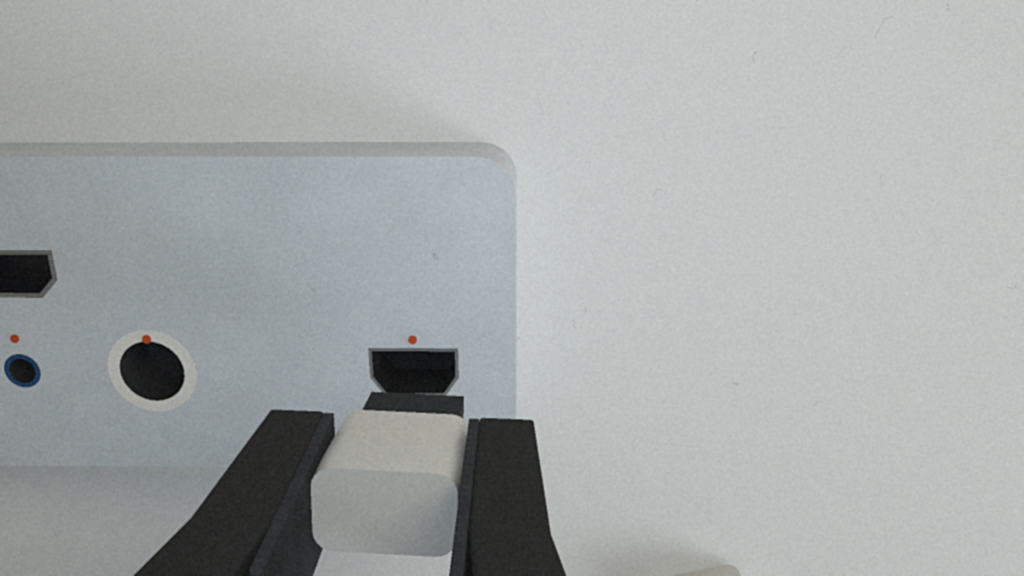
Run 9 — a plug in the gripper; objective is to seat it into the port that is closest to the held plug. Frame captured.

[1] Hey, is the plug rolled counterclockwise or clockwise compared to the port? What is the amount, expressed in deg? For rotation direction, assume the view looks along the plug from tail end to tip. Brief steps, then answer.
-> Across its tip, its midline runs from (372, 414) to (463, 418)
Matched to the port, that would run from (372, 416) to (463, 417)
So it's rolled about 2° clockwise
Final answer: 2 degrees clockwise

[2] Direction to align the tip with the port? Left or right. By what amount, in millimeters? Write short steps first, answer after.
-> Tip at (417, 416), port at (414, 372)
Gap along the axis ≈ 21.3 mm
Pushed straight in, it lands at (429, 372)
Its miss has a component of 15.2 px right
Scale that way ≈ 4.4 px/mm
Offset = 15.2 / 4.4 = 3.5 mm
Final answer: 3.5 mm left

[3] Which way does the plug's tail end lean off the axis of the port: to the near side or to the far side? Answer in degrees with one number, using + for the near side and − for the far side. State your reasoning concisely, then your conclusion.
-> Tip at (417, 416)
30 mm back along its center line: (390, 494)
If it were straight, that would be at (394, 501)
The difference has a component of 5.9 px to the near side
At about 5.22 px/mm, that's 5.9 / 5.22 = 1.1 mm
Its tail end leans asin(1.1 / 30) = 2° that way, so its tip points to the far side
Final answer: 2

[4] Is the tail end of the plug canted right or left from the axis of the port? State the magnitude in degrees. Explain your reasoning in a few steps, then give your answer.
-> Tip at (417, 416)
30 mm back along its center line: (390, 494)
If it were straight, that would be at (394, 501)
The difference has a component of 5.6 px left
At about 6.09 px/mm, that's 5.6 / 6.09 = 0.9 mm
Its tail end leans asin(0.9 / 30) = 2° that way, so its tip points right
Final answer: 2 degrees left

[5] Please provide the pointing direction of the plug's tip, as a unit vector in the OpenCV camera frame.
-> [0.04, -0.27, 0.96]
